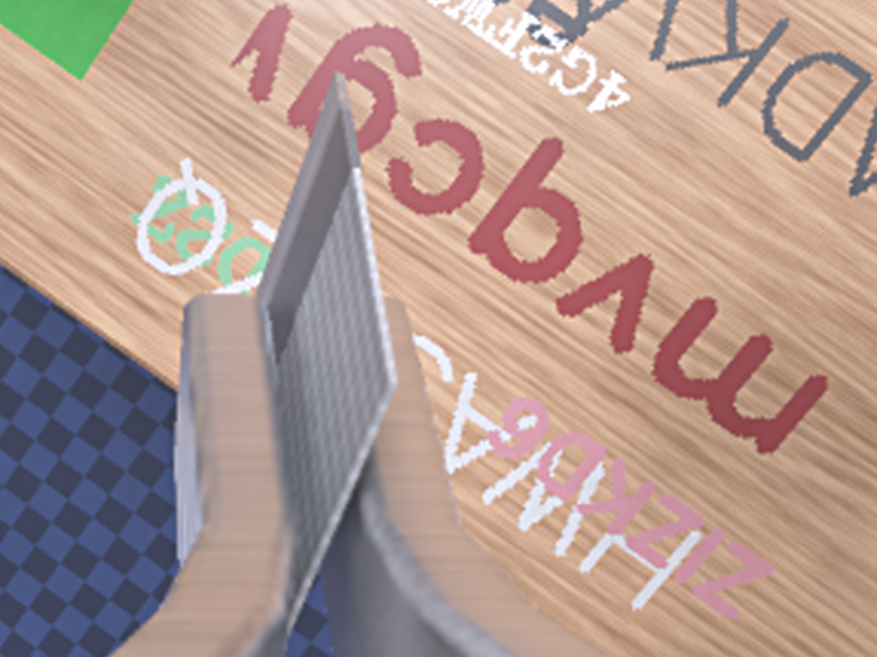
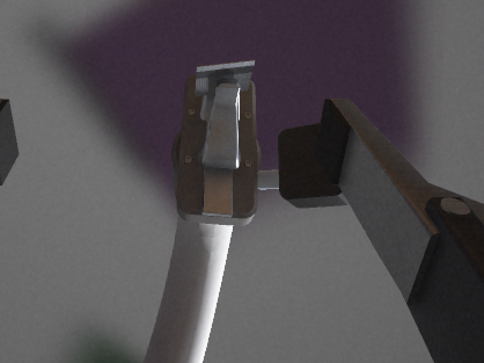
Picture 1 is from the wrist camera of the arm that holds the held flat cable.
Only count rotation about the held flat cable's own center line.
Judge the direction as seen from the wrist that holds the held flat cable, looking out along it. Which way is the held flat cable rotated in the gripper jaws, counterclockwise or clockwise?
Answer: Clockwise

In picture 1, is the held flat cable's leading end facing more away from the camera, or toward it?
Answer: Away
